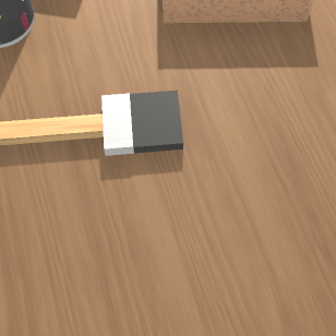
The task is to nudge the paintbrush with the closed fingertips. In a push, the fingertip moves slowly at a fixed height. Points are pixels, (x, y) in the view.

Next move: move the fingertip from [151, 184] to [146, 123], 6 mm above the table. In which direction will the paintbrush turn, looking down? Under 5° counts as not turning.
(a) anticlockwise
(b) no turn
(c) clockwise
a
